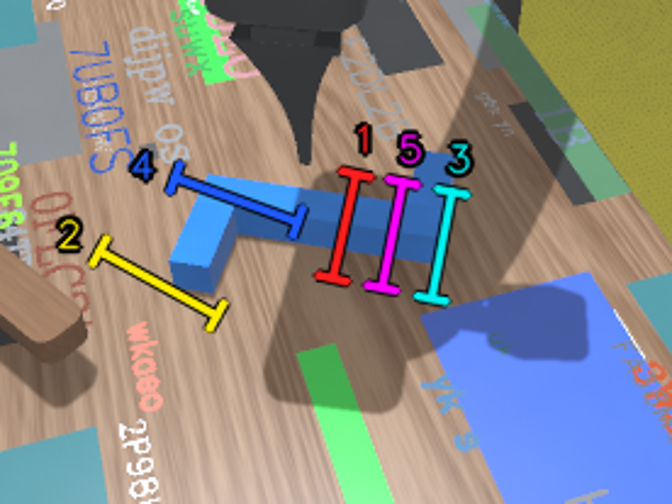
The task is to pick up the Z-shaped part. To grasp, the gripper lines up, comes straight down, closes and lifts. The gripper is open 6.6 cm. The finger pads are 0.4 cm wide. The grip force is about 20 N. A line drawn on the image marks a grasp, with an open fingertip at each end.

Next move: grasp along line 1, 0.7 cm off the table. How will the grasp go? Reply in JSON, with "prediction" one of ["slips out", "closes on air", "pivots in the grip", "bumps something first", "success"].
{"prediction": "success"}
